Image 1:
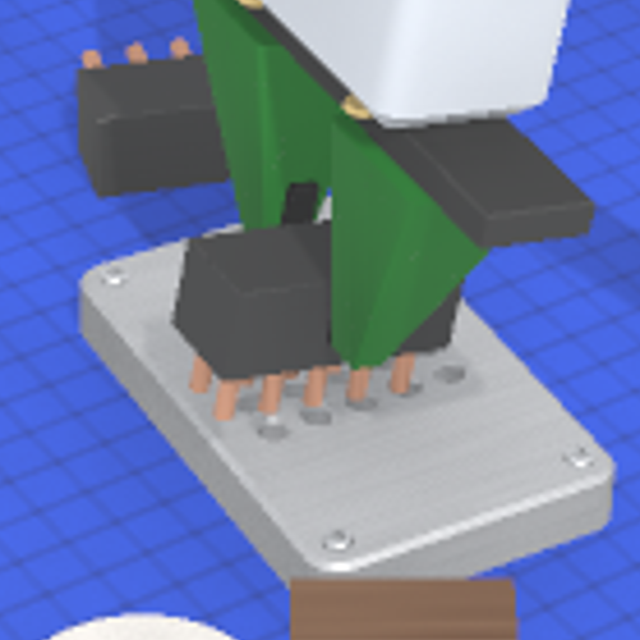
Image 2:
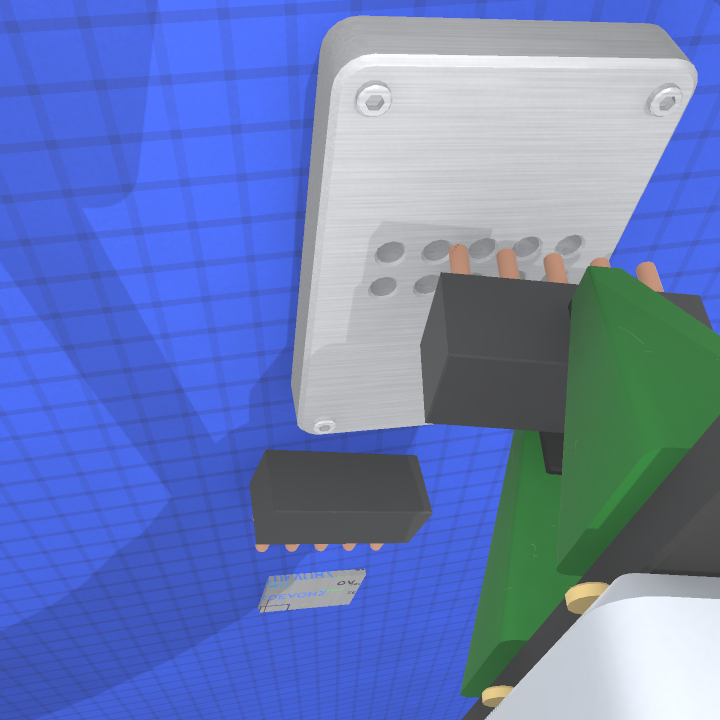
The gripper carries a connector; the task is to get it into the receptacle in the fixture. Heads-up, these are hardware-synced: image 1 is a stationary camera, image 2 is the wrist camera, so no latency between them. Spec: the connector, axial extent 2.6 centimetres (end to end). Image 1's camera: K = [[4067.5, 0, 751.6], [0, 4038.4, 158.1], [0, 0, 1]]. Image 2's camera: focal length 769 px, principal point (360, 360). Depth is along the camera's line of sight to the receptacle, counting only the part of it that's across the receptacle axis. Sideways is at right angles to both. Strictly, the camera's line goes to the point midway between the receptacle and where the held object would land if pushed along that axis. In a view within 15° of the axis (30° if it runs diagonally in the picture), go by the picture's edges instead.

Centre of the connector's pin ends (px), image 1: (299, 388)
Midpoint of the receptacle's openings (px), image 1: (350, 387)
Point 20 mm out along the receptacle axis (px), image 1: (353, 288)
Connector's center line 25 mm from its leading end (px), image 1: (328, 255)
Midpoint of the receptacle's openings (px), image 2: (477, 267)
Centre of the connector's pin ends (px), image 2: (545, 276)
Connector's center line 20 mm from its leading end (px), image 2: (565, 369)
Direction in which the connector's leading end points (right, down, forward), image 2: [0.00, -0.78, 0.63]
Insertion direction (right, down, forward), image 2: [-0.19, -0.77, 0.61]
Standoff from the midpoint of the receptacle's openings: 5.0 mm
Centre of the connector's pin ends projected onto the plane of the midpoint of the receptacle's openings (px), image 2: (535, 256)
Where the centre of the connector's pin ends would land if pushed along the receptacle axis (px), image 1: (299, 412)

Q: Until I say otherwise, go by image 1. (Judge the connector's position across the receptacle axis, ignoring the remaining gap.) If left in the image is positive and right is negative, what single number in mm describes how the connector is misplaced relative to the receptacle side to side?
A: +7.9 mm

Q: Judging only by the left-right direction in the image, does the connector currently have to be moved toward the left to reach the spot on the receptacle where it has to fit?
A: No

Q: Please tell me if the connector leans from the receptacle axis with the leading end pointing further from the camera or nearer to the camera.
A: Nearer

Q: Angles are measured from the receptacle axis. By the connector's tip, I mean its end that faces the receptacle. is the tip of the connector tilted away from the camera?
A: no

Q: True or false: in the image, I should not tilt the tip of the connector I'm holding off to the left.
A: True

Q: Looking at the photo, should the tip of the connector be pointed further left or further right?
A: It should be pointed further right.

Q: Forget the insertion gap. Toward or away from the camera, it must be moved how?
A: Away from the camera

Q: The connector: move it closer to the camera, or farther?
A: Farther
